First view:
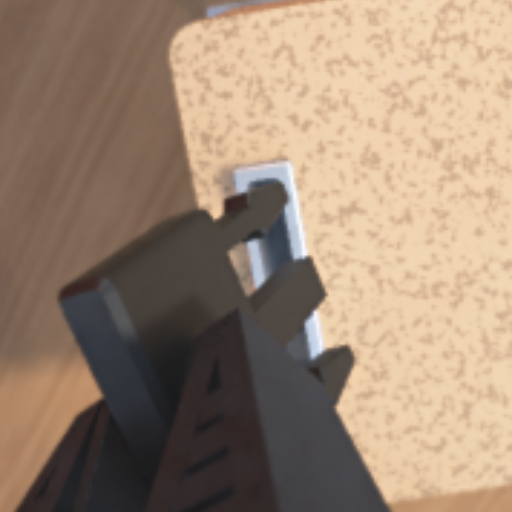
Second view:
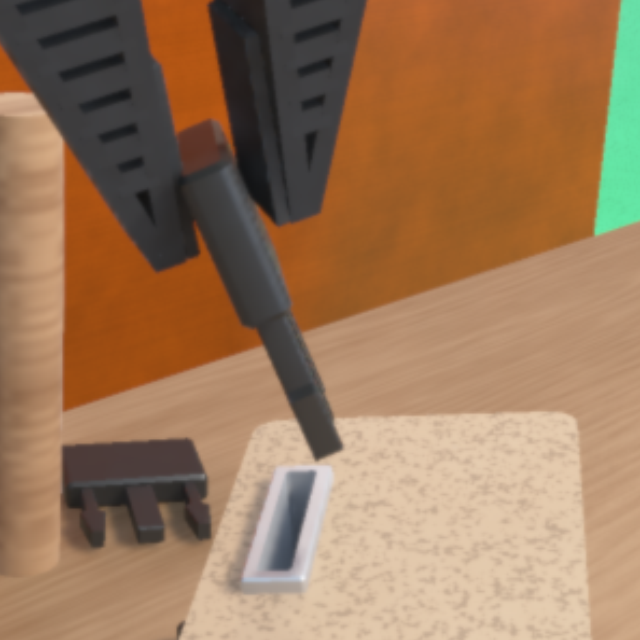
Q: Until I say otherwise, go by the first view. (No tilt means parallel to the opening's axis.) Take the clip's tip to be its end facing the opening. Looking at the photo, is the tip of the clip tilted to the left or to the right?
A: To the right.
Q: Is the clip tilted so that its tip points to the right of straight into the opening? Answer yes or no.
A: yes
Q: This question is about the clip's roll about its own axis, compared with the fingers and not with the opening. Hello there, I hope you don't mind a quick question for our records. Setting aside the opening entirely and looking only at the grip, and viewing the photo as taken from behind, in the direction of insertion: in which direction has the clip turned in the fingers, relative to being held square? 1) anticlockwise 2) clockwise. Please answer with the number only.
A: 2
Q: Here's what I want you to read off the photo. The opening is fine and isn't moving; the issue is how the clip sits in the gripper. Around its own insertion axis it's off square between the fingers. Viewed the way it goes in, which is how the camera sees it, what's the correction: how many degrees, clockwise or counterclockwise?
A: 16 degrees counterclockwise
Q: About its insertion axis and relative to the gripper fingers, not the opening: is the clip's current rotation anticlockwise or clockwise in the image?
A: clockwise
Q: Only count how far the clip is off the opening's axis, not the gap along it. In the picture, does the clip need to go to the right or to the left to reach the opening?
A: It needs to go to the left.
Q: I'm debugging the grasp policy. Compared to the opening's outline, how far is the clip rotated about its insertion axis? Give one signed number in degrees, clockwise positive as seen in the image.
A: -13°
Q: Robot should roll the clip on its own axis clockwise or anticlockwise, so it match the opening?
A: clockwise
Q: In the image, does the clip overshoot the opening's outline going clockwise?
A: No.
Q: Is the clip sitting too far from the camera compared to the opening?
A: No
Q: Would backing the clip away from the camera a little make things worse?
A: No
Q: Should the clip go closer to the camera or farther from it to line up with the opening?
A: Farther
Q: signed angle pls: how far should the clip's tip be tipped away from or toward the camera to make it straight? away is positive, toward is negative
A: +6°
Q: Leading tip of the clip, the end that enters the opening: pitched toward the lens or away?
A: Toward the lens
